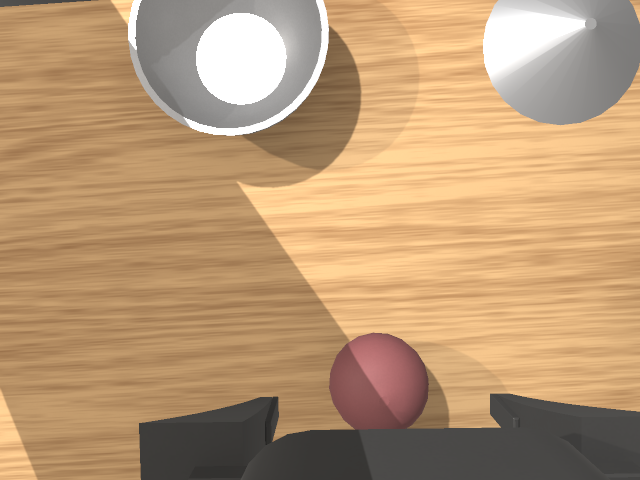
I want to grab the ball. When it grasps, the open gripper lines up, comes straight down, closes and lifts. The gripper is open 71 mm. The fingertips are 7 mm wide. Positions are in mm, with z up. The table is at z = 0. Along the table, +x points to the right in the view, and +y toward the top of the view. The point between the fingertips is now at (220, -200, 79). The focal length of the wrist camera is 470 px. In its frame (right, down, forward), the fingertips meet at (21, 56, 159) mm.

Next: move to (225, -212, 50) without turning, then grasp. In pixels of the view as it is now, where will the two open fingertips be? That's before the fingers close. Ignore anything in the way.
(299, 409) and (476, 406)

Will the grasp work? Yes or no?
No
